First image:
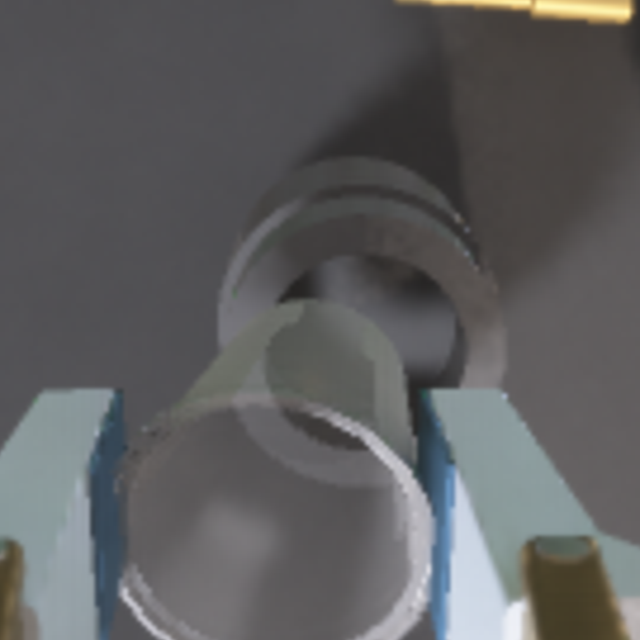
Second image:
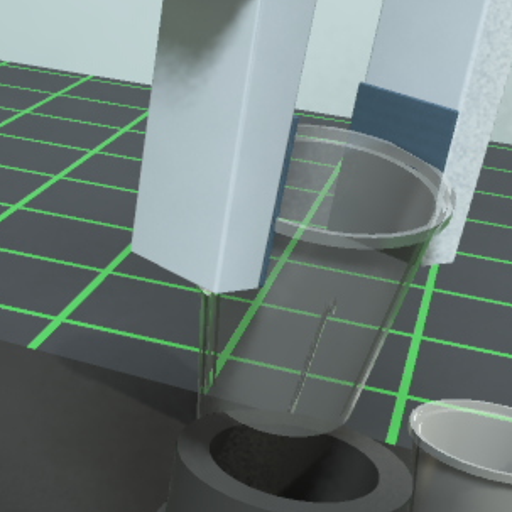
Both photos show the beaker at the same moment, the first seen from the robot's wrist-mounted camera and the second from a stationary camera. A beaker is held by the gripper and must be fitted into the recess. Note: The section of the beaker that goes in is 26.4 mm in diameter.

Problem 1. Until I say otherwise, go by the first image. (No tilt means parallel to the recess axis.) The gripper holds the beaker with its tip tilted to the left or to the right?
The tip is tilted to the right.
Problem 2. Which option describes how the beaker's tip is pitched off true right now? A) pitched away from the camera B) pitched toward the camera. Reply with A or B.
B
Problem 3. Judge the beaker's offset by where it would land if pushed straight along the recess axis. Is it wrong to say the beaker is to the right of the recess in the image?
Yes
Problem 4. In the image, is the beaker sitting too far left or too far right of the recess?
Left
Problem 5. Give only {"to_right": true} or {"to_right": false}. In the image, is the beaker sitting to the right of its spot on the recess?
{"to_right": false}
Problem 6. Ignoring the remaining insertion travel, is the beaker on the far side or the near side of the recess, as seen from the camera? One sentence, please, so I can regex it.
It is on the near side.
